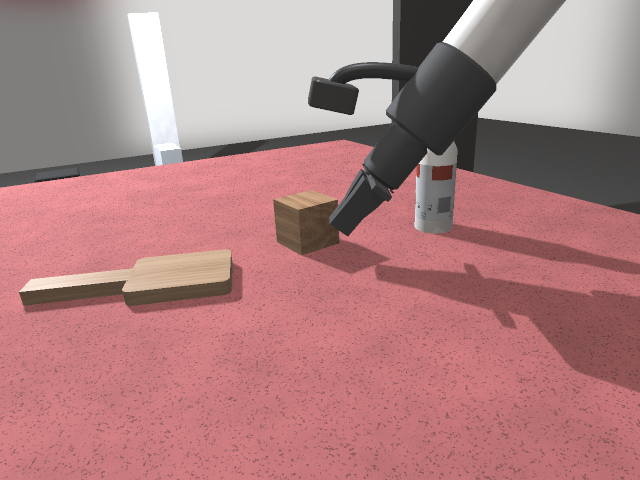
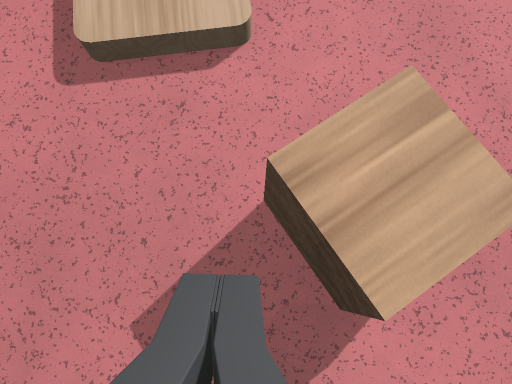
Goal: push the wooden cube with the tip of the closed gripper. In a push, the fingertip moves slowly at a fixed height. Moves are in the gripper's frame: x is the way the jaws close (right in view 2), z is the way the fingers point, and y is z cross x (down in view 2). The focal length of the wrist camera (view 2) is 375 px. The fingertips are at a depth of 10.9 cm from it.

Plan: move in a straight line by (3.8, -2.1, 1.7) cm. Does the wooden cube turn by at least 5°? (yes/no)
no

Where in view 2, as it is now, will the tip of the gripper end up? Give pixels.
(349, 218)

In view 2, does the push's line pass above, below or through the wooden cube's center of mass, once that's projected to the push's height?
Through it

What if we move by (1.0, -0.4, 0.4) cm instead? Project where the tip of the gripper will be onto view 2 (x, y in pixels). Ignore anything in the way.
(255, 287)
